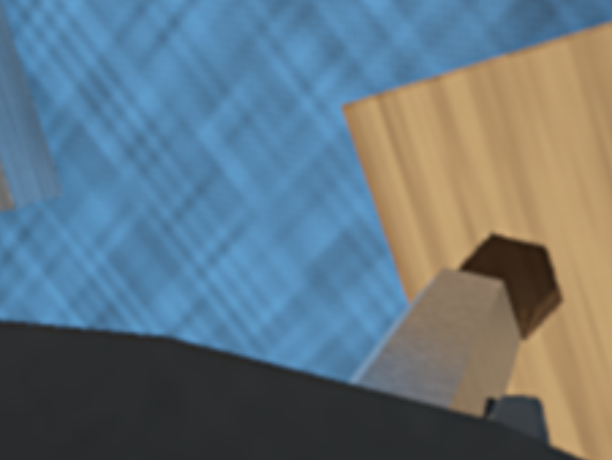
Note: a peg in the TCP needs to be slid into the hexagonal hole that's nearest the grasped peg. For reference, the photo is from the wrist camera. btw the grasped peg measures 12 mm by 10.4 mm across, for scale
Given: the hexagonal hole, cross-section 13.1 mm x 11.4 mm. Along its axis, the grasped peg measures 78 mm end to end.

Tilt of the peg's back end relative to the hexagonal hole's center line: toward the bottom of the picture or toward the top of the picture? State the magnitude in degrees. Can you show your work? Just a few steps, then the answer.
Tip at [462, 325]
30 mm back along its center line: [428, 390]
If it were straight, that would be at [425, 391]
The difference has a component of 1.3 px toward the top of the picture
At about 12.28 px/mm, that's 1.3 / 12.28 = 0.1 mm
Its back end leans asin(0.1 / 30) = 0° that way
Answer: 0 degrees
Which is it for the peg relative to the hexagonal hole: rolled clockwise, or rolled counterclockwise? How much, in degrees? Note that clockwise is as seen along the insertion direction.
0 degrees
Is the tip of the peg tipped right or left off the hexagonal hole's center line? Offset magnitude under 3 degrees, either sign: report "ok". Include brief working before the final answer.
Tip at [462, 325]
30 mm back along its center line: [428, 390]
If it were straight, that would be at [425, 391]
The difference has a component of 3.9 px right
At about 12.57 px/mm, that's 3.9 / 12.57 = 0.3 mm
Its back end leans asin(0.3 / 30) = 1° that way, so its tip points left
Answer: ok
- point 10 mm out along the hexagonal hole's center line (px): [501, 301]
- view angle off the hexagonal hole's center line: 10 degrees
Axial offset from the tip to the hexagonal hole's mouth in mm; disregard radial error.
Hard to tell from nearly end-on: probably 22 to 41 mm. A side view would help.
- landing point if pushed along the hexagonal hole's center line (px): [484, 286]
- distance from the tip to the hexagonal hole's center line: 2.8 mm
